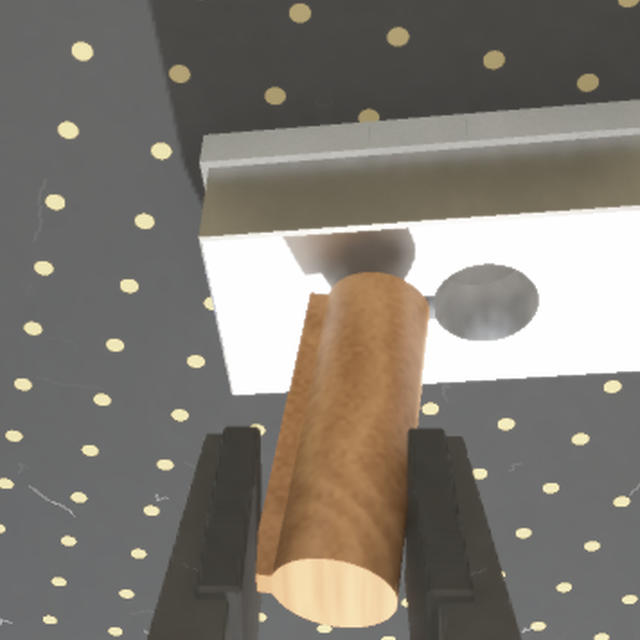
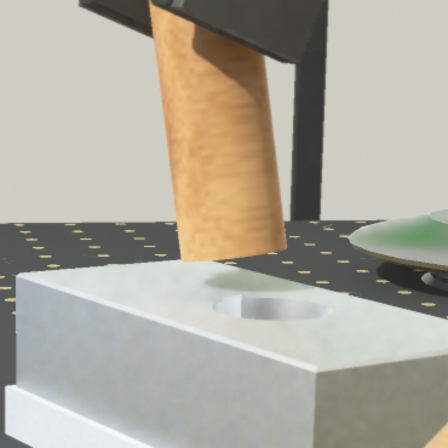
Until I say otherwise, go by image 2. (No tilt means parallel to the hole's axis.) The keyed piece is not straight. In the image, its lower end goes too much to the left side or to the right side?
right

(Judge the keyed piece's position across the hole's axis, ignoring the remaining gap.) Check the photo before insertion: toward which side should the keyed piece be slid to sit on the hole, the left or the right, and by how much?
The right, 6.4 mm

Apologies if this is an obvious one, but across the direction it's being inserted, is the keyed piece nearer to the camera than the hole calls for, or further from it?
further

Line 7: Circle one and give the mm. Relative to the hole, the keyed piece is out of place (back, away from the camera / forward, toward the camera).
Back, away from the camera, 18.7 mm

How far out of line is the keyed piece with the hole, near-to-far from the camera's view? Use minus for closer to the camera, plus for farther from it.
+18.7 mm

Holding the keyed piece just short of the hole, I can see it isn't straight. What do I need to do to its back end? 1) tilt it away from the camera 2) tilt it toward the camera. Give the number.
2

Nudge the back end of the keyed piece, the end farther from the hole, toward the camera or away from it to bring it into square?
Toward the camera
